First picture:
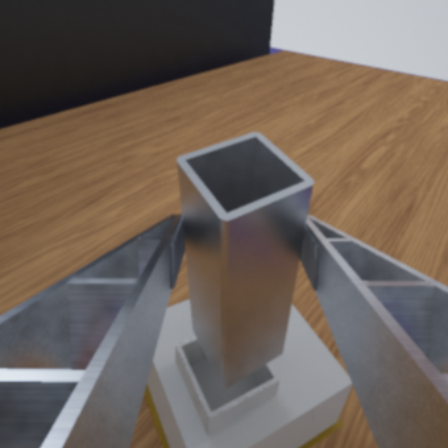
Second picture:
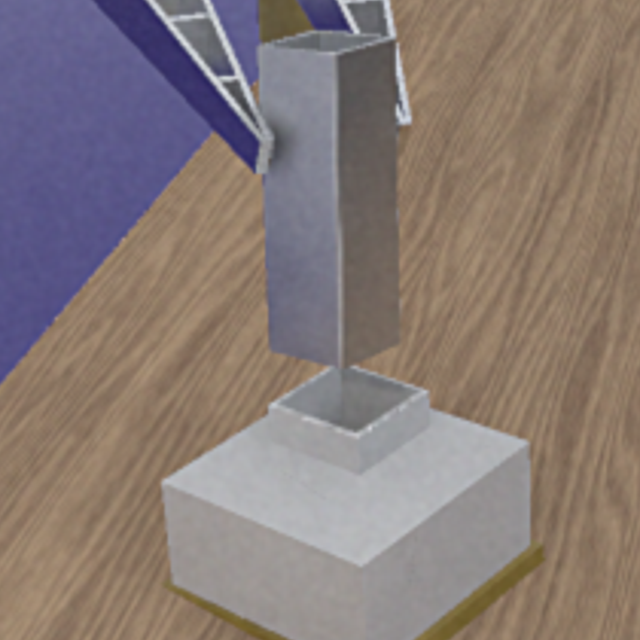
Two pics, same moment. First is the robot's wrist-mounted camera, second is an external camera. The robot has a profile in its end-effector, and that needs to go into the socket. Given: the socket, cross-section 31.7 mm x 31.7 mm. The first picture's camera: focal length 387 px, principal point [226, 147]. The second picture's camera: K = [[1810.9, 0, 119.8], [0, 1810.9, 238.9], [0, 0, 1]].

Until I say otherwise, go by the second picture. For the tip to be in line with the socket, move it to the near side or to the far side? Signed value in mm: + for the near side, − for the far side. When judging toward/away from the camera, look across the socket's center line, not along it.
0
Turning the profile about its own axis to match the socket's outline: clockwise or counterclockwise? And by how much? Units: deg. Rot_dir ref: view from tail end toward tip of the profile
clockwise, 1 deg
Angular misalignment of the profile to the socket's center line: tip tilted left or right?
left
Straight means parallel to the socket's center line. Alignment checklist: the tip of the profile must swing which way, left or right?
right
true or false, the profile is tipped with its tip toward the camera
true
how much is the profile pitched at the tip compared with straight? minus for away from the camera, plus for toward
+8°
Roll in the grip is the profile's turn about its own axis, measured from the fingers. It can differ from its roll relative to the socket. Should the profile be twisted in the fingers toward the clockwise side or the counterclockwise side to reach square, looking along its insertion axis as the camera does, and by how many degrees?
the clockwise side, 30 degrees
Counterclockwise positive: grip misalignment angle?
+30°
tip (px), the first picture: [236, 338]
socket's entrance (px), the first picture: [226, 361]
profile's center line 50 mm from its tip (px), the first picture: [239, 266]
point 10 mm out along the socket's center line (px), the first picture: [228, 348]
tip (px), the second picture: [334, 346]
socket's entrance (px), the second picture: [348, 397]
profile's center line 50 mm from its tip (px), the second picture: [330, 189]
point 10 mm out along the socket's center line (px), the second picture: [346, 369]
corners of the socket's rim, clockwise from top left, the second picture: [276, 403], [339, 364], [420, 390], [356, 433]
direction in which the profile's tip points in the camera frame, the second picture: [0.06, 0.96, 0.28]
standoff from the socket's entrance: 18 mm
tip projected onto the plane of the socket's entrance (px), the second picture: [338, 398]
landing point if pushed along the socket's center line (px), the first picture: [233, 363]
